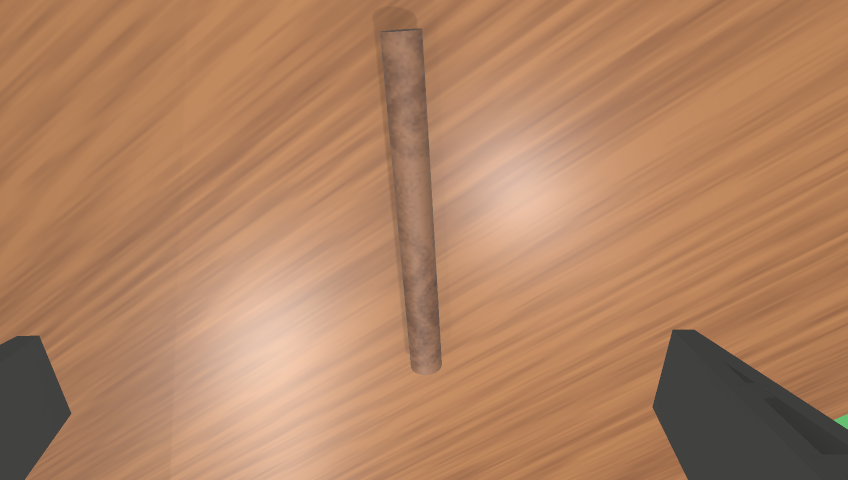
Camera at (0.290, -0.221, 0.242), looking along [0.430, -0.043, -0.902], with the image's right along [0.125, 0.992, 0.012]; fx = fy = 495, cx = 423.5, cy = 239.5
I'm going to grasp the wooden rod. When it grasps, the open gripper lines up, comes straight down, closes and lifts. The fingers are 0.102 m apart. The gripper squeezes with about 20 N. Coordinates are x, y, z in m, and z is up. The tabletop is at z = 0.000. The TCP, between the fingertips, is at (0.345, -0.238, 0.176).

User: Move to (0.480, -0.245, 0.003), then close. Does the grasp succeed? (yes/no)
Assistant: yes

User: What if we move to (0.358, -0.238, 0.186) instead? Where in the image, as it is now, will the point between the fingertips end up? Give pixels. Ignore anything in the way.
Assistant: (369, 476)

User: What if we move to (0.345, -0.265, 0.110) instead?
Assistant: (294, 229)

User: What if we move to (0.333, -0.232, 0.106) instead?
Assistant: (399, 172)
